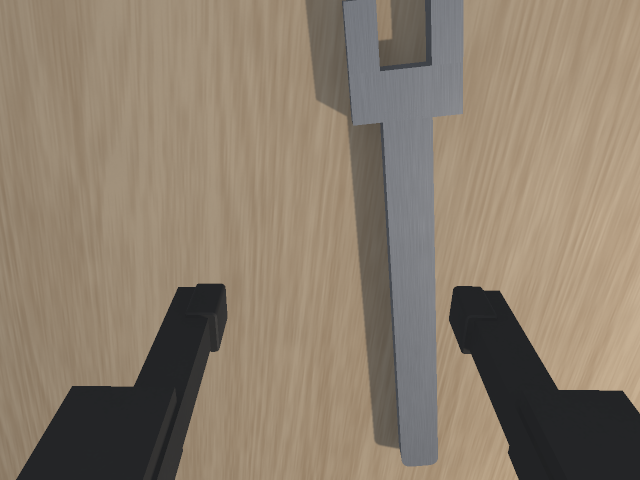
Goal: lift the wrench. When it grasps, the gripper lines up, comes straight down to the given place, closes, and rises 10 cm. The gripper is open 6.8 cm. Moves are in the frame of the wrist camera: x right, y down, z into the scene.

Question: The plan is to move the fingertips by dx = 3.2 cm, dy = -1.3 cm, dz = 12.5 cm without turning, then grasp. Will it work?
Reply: Yes
